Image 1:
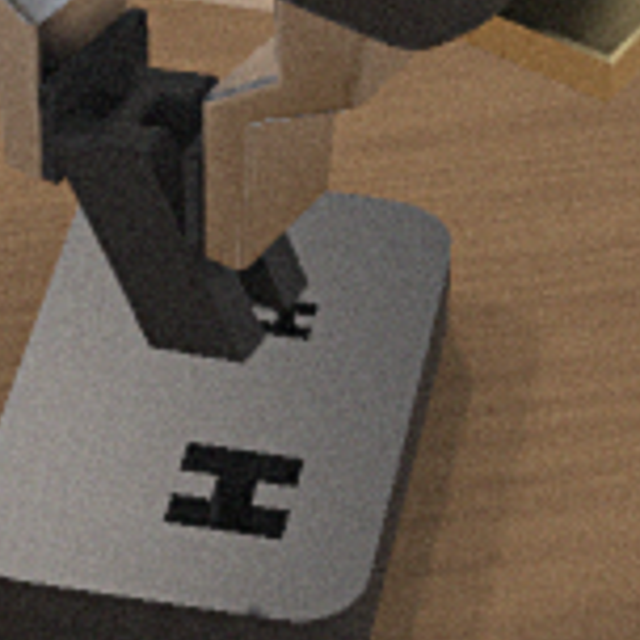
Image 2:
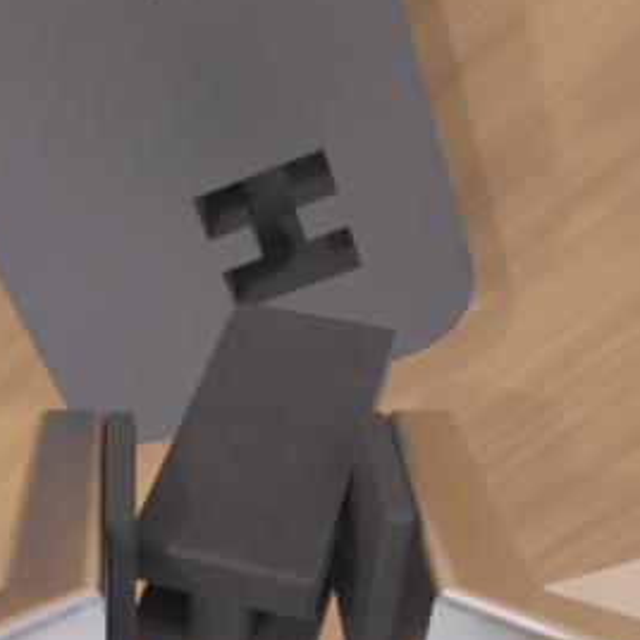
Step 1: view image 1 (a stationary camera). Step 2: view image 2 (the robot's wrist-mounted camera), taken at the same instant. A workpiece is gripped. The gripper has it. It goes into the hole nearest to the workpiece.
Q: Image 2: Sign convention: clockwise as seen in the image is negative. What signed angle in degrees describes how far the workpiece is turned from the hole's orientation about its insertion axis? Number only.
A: -23
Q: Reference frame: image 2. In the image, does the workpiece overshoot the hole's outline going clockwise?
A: Yes.
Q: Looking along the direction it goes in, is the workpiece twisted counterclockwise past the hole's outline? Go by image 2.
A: No.
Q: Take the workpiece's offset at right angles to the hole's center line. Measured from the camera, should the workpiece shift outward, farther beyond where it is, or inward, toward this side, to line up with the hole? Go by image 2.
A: Inward
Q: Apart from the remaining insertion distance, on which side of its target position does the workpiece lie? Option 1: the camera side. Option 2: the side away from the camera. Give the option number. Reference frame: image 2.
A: 2
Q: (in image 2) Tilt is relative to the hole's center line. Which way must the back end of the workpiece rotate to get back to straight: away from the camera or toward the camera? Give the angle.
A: Toward the camera, 3°
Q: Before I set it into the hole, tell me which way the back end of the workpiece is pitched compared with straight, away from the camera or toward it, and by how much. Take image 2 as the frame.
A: Away from the camera by 3°
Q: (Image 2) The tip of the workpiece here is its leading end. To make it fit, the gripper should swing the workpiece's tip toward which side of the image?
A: Left
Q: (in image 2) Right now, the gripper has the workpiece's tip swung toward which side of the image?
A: Right
